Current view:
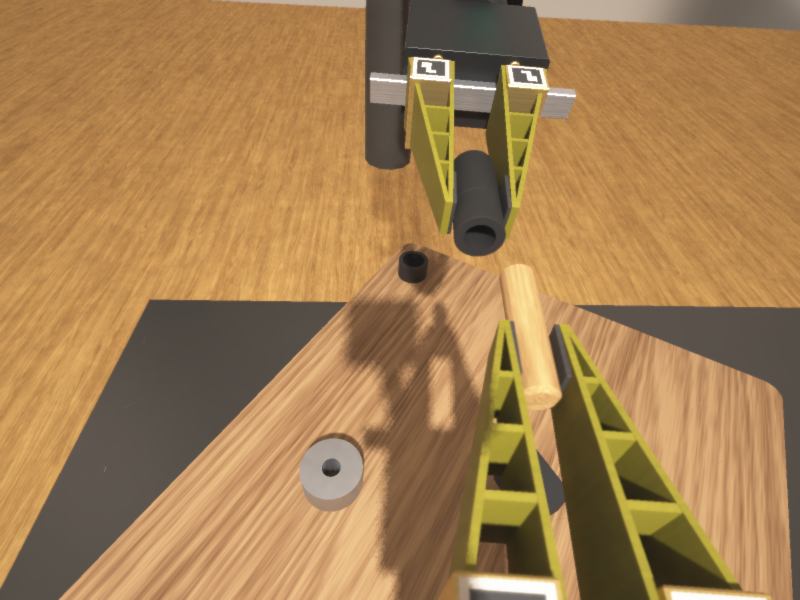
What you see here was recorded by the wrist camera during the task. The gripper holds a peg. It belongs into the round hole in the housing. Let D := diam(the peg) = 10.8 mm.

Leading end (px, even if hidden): (516,274)
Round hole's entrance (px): (479,237)
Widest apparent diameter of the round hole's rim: 33 px
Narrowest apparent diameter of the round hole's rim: 25 px
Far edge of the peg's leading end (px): (517,283)
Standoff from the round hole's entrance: 16 mm
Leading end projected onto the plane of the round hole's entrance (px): (510,241)
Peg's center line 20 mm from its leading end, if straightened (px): (525,321)
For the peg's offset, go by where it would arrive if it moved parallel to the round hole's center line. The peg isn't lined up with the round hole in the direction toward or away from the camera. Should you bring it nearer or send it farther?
Nearer
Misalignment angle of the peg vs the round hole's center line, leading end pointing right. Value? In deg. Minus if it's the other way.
0.0
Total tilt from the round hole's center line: 0.0°
